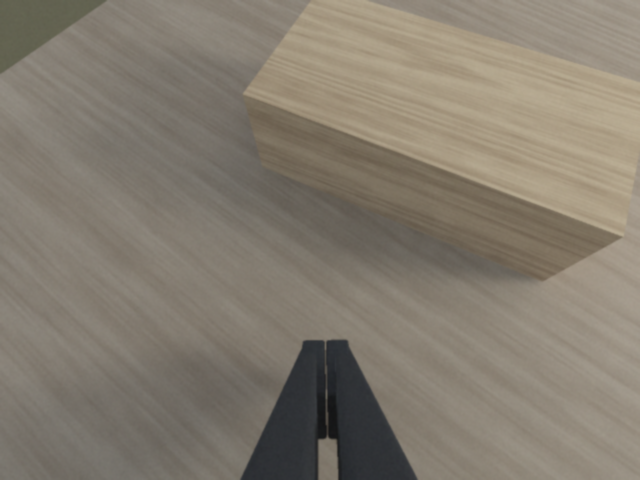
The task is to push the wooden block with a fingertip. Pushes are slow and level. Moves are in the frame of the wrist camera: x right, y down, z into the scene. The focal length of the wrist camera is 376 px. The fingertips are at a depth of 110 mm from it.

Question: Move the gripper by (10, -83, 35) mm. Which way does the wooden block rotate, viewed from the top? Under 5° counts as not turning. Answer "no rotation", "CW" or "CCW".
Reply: CW

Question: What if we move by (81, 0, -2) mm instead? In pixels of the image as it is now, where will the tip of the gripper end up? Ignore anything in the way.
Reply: (606, 362)
